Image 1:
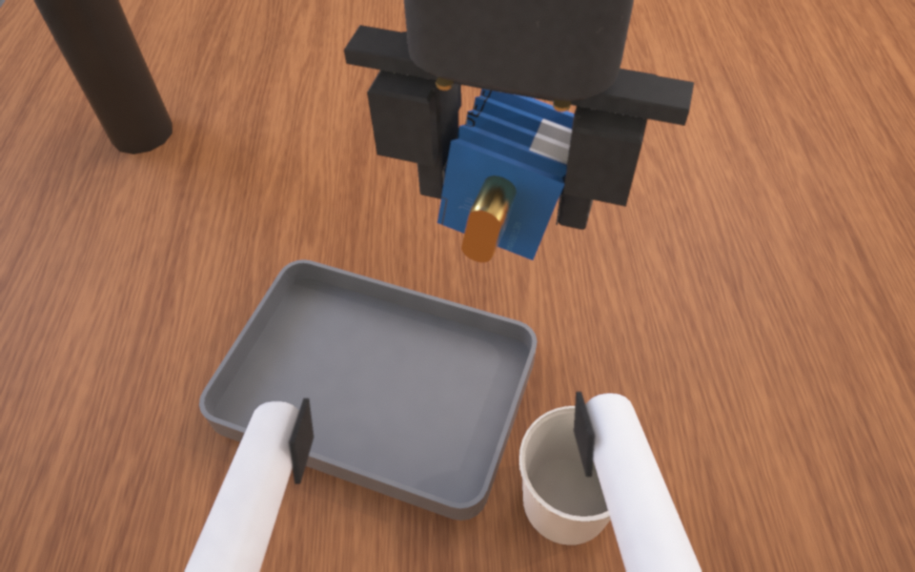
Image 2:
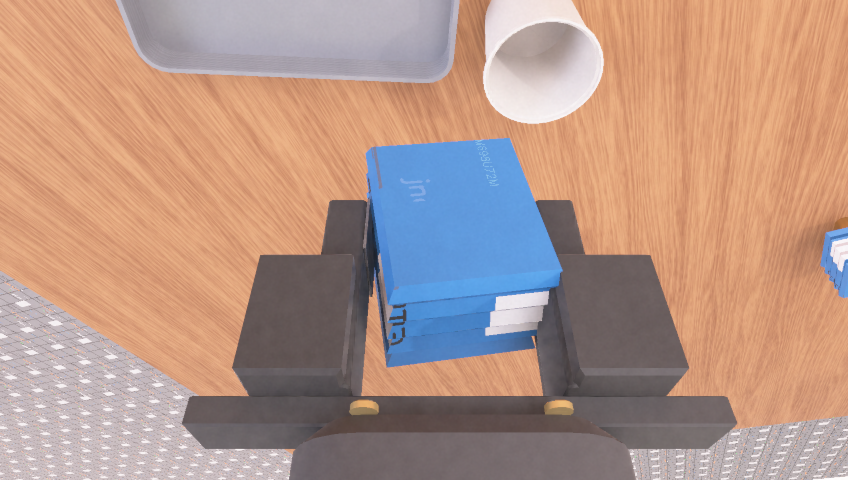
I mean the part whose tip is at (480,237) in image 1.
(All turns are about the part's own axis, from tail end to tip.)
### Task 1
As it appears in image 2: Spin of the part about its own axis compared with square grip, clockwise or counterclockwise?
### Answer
counterclockwise

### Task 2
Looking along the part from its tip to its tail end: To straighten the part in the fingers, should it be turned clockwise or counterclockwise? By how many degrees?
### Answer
9.7° counterclockwise

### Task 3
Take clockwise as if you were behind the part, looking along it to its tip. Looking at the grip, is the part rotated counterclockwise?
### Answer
yes

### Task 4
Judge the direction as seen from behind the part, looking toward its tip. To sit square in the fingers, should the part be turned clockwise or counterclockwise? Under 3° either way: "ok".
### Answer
clockwise
